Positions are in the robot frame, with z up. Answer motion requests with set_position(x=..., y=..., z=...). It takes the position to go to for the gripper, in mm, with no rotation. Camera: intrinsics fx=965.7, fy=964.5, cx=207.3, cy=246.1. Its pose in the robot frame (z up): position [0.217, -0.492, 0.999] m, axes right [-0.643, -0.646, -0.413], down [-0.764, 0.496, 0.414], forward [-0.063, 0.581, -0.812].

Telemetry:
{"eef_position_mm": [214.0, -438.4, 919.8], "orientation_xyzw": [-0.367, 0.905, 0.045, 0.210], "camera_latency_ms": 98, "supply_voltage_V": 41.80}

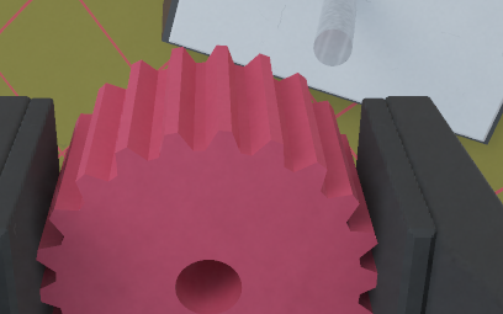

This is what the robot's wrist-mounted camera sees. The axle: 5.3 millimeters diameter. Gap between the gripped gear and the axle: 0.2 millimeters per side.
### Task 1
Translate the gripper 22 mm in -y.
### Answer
set_position(x=214.0, y=-460.4, z=919.8)
